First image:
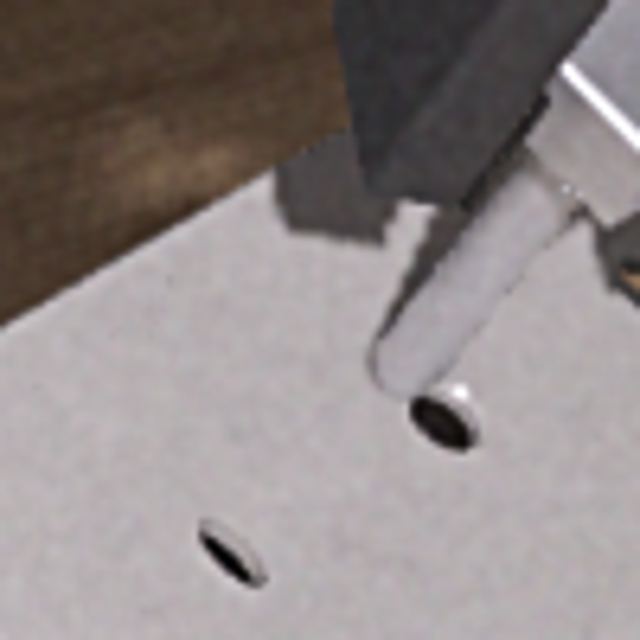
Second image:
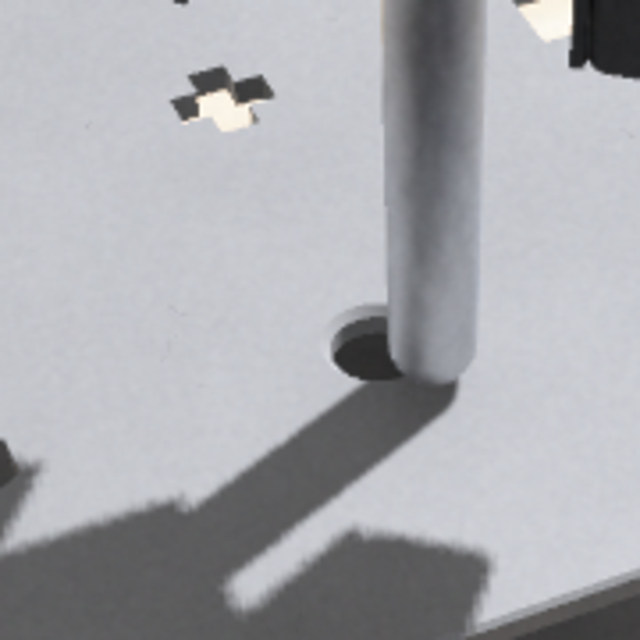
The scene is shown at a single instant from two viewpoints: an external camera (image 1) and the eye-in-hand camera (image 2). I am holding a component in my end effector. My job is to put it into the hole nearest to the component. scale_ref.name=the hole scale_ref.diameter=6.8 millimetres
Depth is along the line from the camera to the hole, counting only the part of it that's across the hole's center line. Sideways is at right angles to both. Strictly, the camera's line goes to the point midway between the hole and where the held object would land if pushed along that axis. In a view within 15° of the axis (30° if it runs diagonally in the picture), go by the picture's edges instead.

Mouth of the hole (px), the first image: (447, 415)
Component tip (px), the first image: (394, 383)
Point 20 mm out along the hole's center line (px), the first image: (553, 276)
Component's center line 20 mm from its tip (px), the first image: (500, 245)
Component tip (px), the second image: (432, 374)
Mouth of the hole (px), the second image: (376, 341)
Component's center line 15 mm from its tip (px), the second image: (433, 183)
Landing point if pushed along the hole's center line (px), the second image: (432, 376)
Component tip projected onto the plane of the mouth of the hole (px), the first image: (393, 384)
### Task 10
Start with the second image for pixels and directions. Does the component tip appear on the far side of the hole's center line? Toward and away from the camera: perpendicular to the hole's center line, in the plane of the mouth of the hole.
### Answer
No
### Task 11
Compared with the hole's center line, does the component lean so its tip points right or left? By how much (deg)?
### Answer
0°
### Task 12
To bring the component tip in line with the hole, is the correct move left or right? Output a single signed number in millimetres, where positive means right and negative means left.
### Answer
-3.9
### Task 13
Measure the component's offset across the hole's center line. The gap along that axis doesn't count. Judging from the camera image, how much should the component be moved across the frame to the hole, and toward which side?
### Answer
3.9 mm toward the left
